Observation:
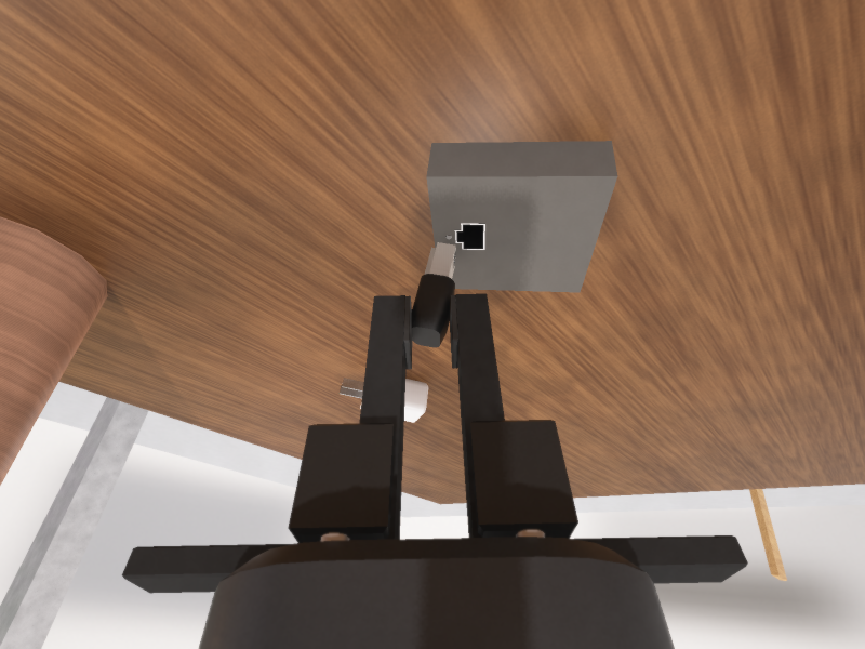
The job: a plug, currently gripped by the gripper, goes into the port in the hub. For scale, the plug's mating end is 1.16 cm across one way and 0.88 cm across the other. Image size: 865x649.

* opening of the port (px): (473, 237)
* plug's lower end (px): (446, 253)
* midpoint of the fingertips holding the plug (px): (430, 310)
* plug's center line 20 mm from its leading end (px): (435, 299)
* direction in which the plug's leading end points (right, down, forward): [0.21, -0.86, 0.47]
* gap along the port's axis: 3 mm
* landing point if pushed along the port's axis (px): (447, 246)
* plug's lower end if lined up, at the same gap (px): (472, 243)
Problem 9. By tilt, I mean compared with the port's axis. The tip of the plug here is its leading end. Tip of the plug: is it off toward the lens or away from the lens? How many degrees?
Toward the lens, 2.9°
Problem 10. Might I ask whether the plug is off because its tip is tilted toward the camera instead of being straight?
Yes
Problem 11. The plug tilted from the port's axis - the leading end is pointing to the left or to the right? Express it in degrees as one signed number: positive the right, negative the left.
6.3
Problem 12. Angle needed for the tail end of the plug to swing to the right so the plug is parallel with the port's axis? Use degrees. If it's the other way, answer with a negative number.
6.3
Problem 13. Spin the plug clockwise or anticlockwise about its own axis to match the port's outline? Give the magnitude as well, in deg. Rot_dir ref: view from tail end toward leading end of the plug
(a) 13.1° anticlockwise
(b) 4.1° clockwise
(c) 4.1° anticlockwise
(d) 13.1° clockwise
c
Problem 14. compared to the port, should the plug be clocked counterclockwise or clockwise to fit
counterclockwise
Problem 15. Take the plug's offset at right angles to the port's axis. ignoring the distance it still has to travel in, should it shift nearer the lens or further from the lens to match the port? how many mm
nearer the lens, 6 mm
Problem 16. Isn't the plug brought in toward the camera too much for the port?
No
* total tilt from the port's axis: 6.9°
